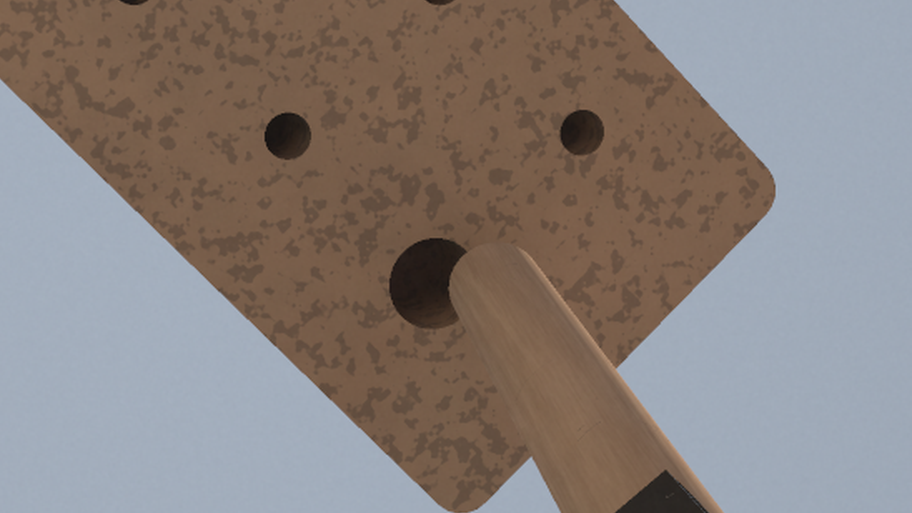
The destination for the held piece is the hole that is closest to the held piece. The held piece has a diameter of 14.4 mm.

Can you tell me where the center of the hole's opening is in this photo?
(434, 283)
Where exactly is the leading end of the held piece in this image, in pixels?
(491, 281)
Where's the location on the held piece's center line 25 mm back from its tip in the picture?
(531, 344)
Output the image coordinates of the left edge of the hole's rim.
(389, 285)
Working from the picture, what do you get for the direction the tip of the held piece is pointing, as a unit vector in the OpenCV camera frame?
[0.00, -0.23, 0.97]
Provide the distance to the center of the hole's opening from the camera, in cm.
21.4 cm
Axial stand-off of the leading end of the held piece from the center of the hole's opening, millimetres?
3.9 mm
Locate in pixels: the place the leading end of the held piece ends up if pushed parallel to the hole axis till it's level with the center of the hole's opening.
(483, 276)
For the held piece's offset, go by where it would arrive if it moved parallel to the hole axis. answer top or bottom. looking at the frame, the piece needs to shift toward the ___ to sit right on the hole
bottom
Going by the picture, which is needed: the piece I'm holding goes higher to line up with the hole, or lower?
lower
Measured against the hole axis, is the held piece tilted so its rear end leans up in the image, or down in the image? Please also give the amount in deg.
8° down
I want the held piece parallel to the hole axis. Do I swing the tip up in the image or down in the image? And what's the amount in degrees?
8° down
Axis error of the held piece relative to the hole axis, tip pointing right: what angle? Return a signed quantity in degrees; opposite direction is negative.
7
